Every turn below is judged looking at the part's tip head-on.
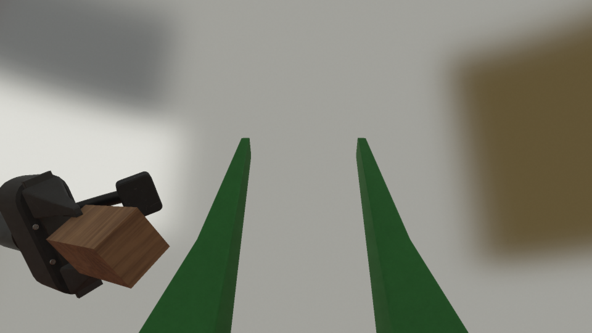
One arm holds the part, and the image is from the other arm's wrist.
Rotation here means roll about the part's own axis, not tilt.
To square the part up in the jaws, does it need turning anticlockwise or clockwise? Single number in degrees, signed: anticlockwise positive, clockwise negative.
-17
